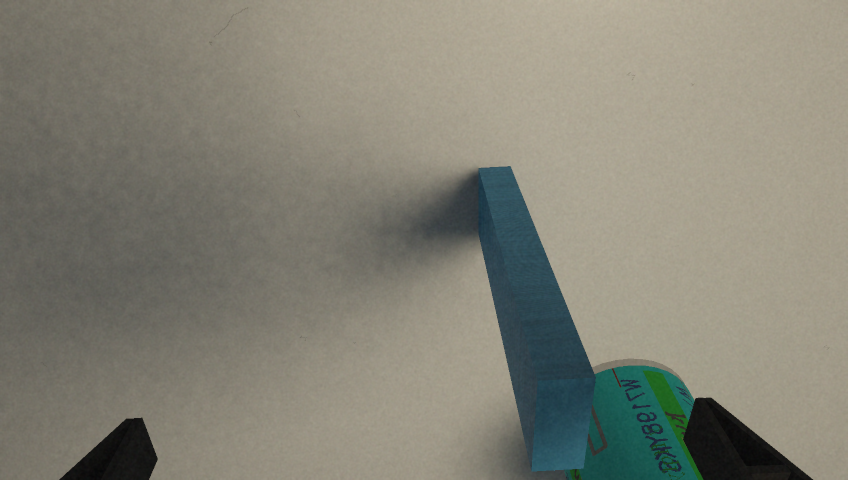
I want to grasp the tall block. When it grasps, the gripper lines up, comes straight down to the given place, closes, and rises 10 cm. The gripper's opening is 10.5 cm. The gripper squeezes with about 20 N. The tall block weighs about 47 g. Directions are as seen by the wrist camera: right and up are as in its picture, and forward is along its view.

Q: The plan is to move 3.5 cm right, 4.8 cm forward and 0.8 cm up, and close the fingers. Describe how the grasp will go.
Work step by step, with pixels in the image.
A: Open fingertips: [358, 351] and [733, 338]
Their height above the table: 9.7 cm
Way in: clear.
The fingers overlap it by 2.6 cm from their tips.
Width at the pads: 1.3 cm
Once gripped, the pads press on it head-on.
Weight: about 47 g
Center of mass: [518, 282], 0.4 cm horizontally from the middle of where it's gripped
The pads can hold that.
Answer: It's held firmly, and lifts cleanly.

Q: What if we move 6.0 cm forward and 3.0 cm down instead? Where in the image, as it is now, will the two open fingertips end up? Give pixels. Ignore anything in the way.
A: [245, 470] and [597, 457]

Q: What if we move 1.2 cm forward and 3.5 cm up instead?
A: [177, 257] and [663, 241]

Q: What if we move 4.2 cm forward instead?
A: [225, 385] and [616, 371]

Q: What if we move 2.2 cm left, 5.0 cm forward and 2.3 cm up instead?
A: [157, 294] and [531, 282]
